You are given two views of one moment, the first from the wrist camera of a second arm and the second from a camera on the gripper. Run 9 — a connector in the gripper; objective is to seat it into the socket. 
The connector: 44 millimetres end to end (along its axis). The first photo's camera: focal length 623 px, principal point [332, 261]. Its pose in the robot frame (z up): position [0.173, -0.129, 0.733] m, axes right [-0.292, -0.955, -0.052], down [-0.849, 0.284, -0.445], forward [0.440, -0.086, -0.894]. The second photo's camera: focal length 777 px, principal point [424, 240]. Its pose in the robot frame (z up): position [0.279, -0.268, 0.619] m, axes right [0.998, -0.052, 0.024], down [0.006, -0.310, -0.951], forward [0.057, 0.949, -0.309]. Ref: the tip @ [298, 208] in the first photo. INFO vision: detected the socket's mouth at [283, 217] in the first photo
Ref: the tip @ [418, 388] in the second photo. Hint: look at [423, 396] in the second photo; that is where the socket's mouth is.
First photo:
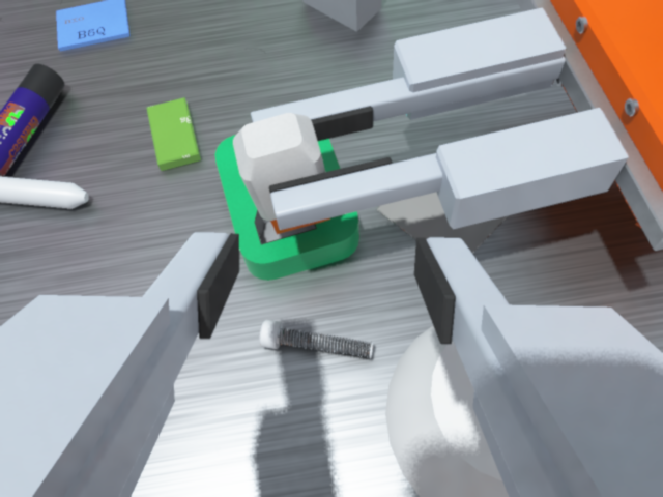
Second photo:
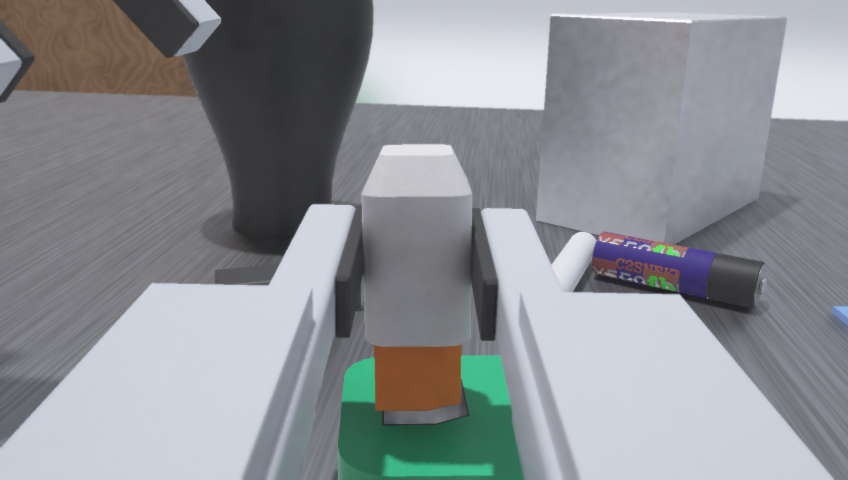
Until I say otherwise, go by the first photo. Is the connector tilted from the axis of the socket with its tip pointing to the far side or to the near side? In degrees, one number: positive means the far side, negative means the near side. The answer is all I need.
2

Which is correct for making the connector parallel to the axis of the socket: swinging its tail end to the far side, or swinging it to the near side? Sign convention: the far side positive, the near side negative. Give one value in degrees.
2

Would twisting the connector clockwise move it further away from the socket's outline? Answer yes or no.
Yes

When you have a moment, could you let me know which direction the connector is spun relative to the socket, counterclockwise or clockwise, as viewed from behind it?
Clockwise

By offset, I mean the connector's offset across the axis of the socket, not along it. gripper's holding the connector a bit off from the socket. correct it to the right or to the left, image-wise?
to the left

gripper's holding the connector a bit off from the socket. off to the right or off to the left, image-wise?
to the right

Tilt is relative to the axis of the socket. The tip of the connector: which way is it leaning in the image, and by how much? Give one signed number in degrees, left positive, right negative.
-5°

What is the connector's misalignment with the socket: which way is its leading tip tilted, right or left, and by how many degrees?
Right, 5 degrees
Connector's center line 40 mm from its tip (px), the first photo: [274, 143]
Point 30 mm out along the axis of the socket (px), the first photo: [271, 168]
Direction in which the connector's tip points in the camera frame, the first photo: [0.13, 0.40, 0.91]
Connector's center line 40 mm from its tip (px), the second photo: [417, 172]
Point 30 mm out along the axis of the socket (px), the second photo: [427, 249]
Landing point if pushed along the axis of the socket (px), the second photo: [418, 412]
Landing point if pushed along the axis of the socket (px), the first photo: [300, 216]
